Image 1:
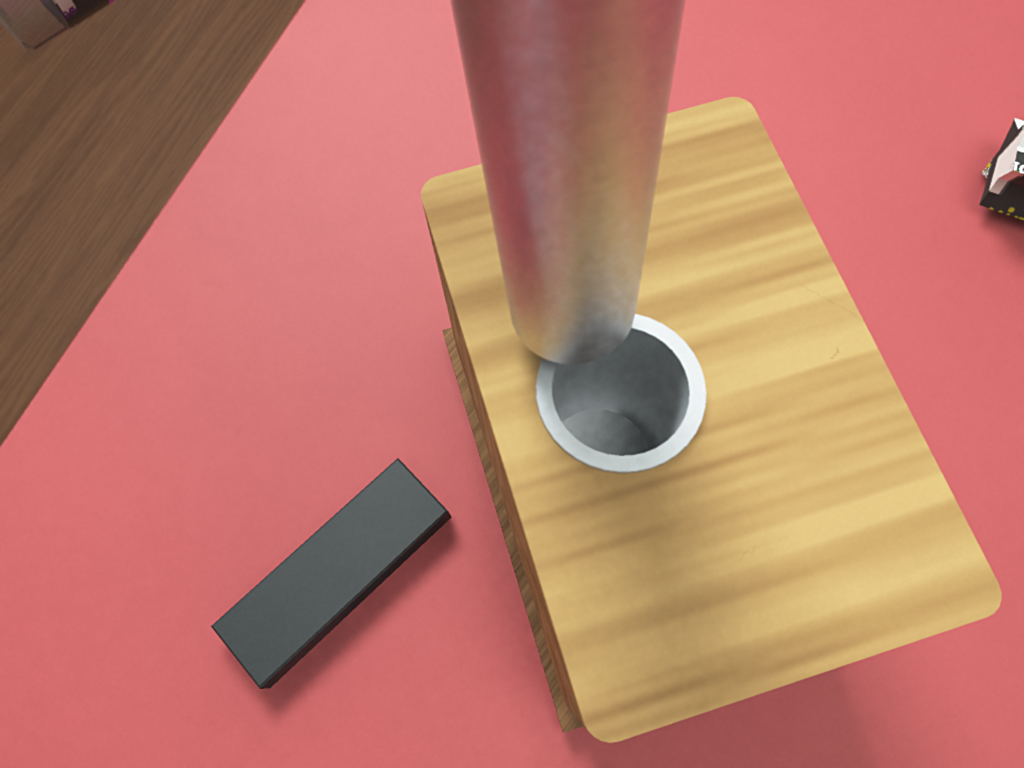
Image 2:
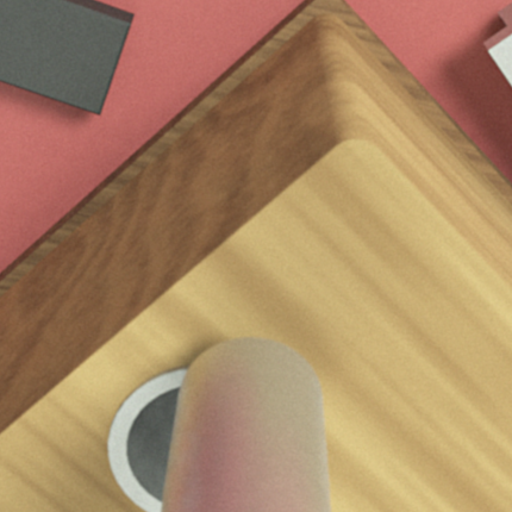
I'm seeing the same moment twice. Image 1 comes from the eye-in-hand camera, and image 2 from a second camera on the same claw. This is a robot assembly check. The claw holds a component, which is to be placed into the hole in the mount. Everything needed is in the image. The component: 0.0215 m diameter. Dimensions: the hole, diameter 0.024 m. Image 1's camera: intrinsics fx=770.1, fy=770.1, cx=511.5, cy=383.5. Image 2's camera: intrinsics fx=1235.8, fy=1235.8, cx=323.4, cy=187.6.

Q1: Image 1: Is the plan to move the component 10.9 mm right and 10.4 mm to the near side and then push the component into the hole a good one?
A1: Not yet. Tilt the component's back end 3° right, pivoting on its tip. Then make that move, and push it straight in.
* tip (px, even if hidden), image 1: (572,310)
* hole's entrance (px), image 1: (620,389)
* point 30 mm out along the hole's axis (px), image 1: (644,315)
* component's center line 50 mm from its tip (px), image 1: (569,115)
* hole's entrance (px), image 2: (202,449)
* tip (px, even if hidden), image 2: (250,397)
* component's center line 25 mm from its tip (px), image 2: (247,489)
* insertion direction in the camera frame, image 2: [-0.06, -0.37, 0.93]
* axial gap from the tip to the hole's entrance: 5.7 mm
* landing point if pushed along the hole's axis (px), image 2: (250,377)
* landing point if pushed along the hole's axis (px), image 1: (570,324)
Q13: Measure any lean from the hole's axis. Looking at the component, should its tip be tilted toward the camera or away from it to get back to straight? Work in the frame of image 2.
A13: toward
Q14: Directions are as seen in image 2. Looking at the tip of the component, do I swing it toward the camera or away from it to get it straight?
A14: Toward
